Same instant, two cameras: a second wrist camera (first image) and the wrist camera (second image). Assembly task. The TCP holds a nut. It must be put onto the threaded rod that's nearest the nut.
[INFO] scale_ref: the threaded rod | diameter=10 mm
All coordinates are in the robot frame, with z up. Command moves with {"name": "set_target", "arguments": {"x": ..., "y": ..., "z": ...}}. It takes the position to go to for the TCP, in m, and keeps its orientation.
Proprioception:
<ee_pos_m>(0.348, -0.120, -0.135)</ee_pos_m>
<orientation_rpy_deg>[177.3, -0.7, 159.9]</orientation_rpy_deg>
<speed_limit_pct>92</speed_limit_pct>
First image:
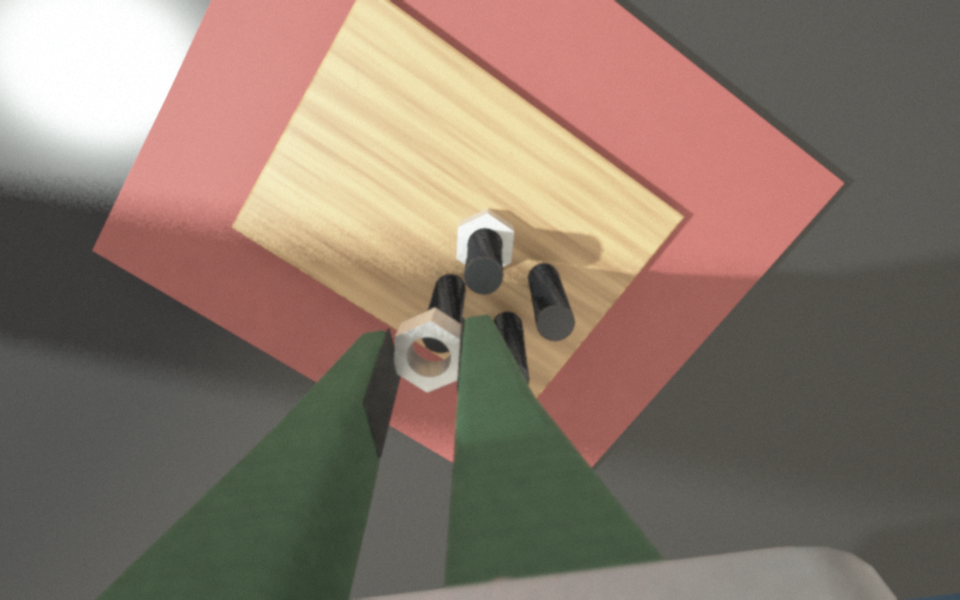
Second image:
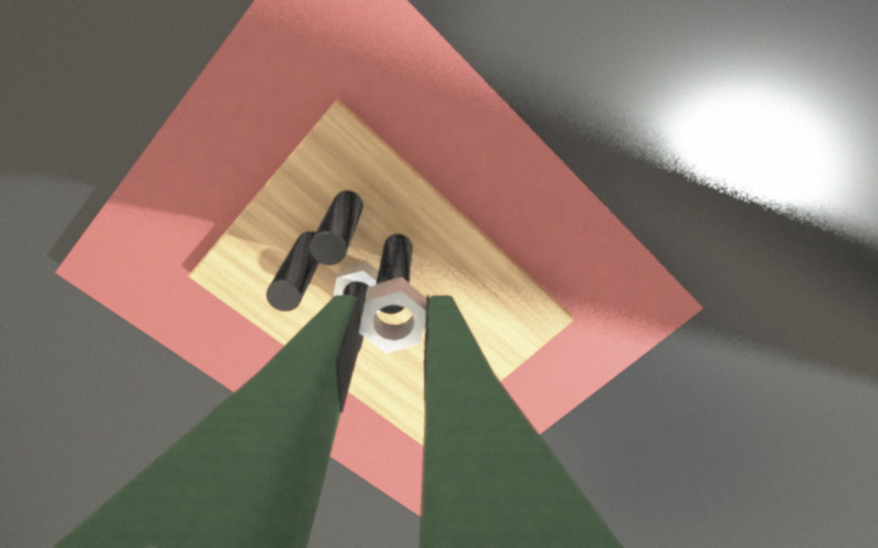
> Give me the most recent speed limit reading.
92%

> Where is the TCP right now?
(0.348, -0.120, -0.135)
